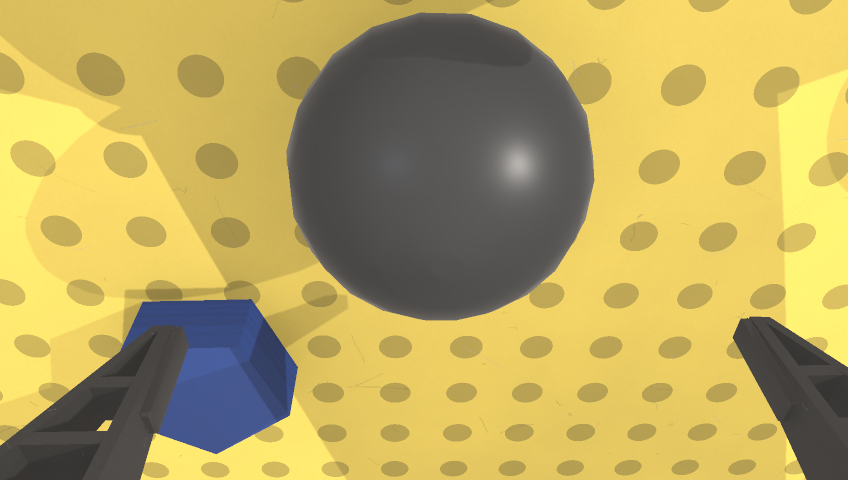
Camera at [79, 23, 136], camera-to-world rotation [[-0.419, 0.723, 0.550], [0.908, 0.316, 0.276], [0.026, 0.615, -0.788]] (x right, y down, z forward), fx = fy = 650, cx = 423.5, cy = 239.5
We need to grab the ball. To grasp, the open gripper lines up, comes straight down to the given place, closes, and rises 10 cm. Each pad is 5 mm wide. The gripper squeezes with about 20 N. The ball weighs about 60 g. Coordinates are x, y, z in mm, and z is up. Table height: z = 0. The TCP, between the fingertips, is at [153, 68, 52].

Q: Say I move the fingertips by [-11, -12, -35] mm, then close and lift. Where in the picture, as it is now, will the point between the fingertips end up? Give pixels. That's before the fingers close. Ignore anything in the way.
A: [427, 160]

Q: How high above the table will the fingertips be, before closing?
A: 17 mm

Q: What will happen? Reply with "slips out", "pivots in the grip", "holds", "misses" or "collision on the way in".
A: holds

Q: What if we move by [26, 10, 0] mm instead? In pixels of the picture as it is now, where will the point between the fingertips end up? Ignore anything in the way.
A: [452, 424]
